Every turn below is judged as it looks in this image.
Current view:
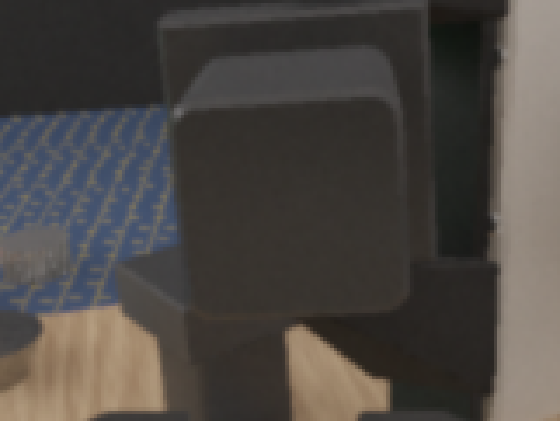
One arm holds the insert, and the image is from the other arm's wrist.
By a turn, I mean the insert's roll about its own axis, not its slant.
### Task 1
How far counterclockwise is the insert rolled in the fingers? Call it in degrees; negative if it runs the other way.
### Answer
5

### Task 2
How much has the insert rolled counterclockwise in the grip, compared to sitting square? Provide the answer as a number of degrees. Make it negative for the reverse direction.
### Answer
5
